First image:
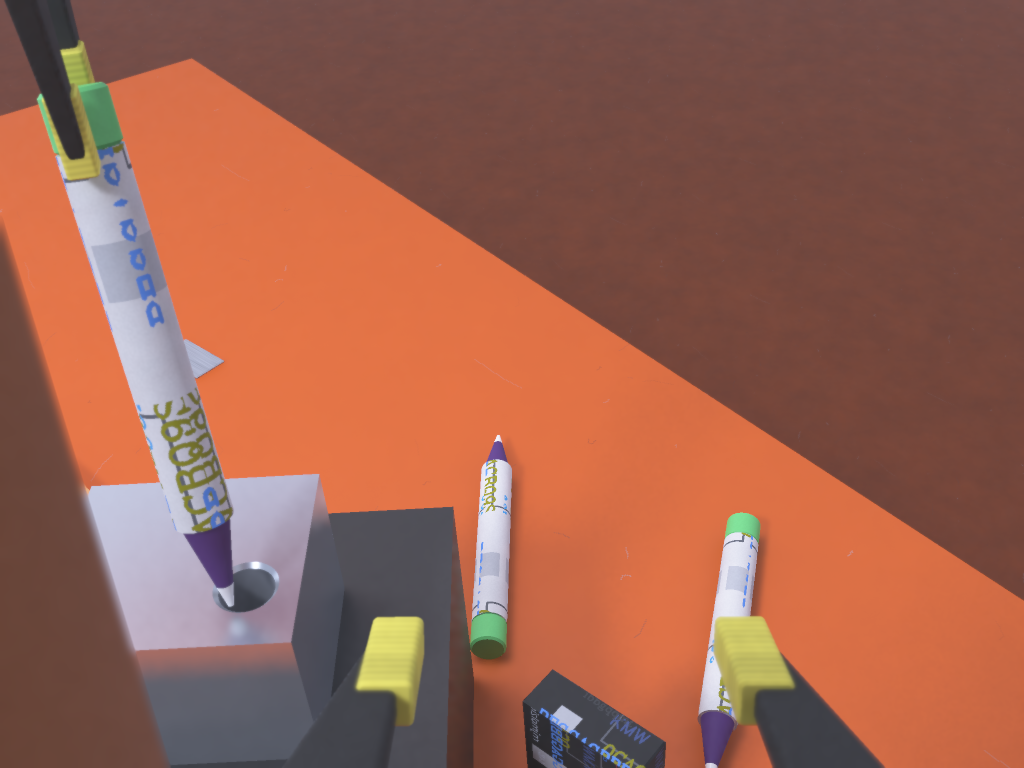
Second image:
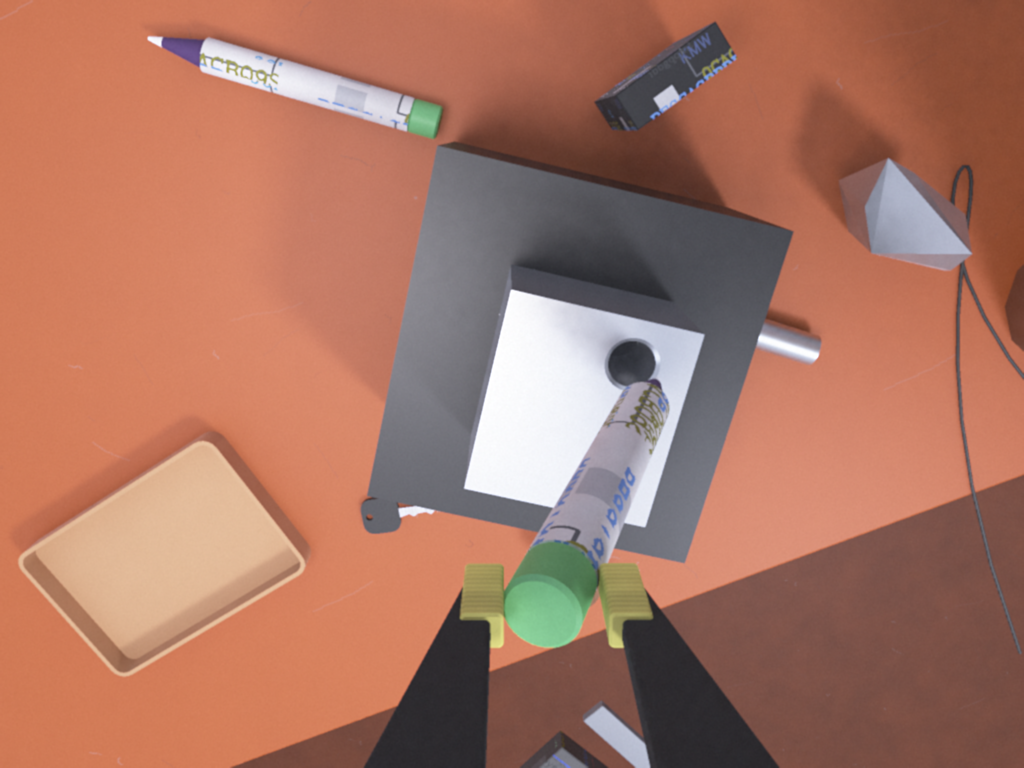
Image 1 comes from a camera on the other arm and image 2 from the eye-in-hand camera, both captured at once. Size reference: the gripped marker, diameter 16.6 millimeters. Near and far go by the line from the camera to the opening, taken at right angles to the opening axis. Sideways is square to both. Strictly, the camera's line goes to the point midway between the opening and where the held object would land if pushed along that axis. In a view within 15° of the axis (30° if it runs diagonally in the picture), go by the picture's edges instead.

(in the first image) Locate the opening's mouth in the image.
(246, 586)
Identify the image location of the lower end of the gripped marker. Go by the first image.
(231, 604)
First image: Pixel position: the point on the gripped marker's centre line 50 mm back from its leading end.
(183, 449)
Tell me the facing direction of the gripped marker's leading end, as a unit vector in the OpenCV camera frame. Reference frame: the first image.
[0.17, 0.92, 0.36]
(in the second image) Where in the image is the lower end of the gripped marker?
(657, 378)
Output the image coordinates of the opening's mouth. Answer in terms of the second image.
(632, 365)
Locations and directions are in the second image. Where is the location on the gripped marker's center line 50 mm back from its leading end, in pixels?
(631, 431)
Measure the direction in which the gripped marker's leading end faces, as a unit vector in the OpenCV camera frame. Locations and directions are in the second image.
[0.31, -0.32, 0.90]
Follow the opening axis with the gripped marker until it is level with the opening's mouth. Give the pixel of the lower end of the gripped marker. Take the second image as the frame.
(656, 376)
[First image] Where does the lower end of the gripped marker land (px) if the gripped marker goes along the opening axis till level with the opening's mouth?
(233, 611)
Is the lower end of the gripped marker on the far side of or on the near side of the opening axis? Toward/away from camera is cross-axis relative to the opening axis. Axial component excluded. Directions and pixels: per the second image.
Far side
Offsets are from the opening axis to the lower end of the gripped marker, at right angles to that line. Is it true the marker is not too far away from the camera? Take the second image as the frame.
No
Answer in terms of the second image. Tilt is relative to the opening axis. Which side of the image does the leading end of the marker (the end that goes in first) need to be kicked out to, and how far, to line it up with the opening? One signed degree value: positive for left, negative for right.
17°
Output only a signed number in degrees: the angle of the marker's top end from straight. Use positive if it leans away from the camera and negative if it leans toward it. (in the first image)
18
